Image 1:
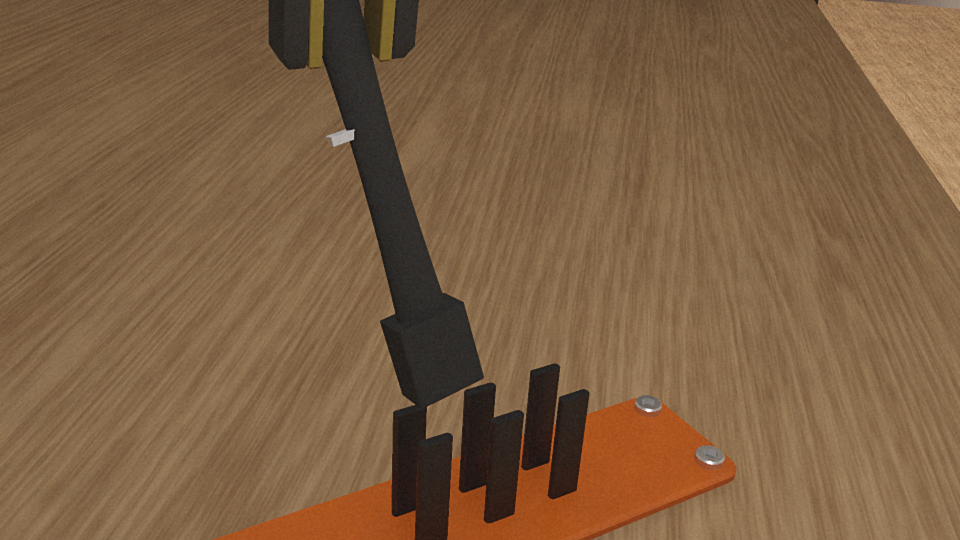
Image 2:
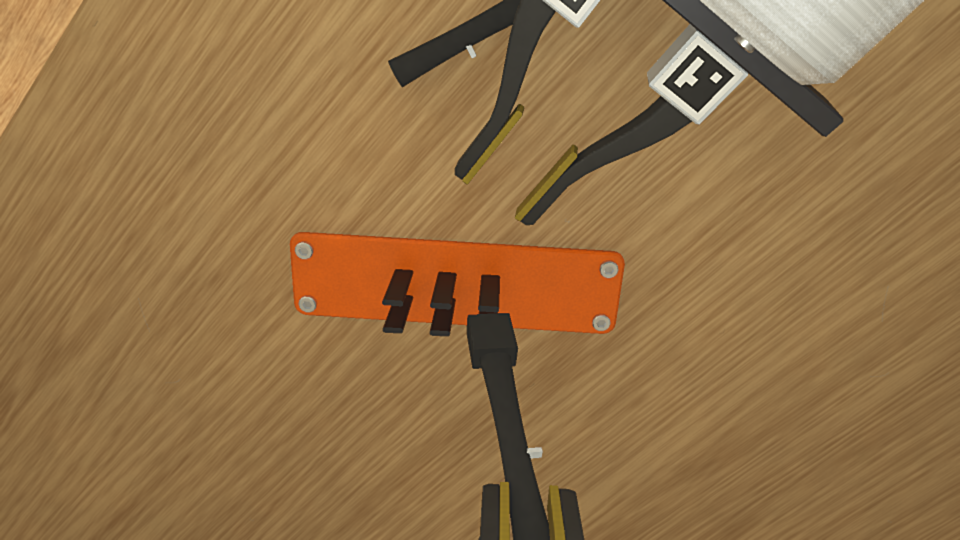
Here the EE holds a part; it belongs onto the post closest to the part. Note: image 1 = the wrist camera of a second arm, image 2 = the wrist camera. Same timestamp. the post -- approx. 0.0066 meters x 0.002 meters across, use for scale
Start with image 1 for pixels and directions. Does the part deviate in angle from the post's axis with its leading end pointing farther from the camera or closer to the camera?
Closer
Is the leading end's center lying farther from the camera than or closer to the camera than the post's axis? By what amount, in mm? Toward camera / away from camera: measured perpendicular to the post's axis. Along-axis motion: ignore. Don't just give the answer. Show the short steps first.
Image 1: leading end at (443, 387), post at (435, 440)
Image 2: leading end at (487, 322), post at (488, 309)
Let g be the gap along the axis, d the offset away from image 1's camera, and s the offset to the right in image 1
s ≈ 1.0 mm
In image 1 it looks 8.7 mm out along the axis: 0.78 g + 0.62 d = 8.7
In image 2 it looks 0.0 mm across the axis (right is positive): -0.5 d - 0.87 s = 0.0
Solving: g = 12.5 mm, d = -1.7 mm
=> Closer, 1.7 mm
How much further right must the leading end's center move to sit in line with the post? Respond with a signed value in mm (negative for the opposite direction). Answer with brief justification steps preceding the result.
Leading end at (443, 387), post at (435, 440)
Gap along the axis ≈ 12.4 mm
Pushed straight on, it lands at (440, 446)
Its miss has a component of 5.6 px right
Scale that way ≈ 5.76 px/mm
Offset = 5.6 / 5.76 = 1.0 mm
=> -1.0
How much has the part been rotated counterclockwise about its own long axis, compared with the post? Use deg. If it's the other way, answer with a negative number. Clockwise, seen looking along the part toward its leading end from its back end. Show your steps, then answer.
Across its leading end, its midline runs from (411, 402) to (474, 371)
Matched to the post, that would run from (411, 402) to (474, 371)
So it's rolled about 0°
=> 0
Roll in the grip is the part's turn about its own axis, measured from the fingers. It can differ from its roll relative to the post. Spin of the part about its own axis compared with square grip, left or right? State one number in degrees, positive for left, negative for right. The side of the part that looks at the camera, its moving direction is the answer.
1
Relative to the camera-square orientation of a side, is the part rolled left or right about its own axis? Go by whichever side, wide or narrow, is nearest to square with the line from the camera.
Right
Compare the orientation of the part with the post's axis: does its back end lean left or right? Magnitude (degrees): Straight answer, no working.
Left, 17 deg
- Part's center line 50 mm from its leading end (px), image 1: (359, 96)
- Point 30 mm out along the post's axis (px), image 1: (441, 290)
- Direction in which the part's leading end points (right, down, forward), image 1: [0.24, 0.91, 0.34]
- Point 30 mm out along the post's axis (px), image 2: (485, 360)
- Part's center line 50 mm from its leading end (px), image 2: (518, 471)
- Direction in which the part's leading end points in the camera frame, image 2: [-0.14, -0.63, 0.77]
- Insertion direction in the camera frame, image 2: [0.04, -0.40, 0.91]
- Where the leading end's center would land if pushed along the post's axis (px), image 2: (488, 303)
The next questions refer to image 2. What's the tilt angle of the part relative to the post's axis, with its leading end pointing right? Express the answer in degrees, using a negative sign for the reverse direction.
-11
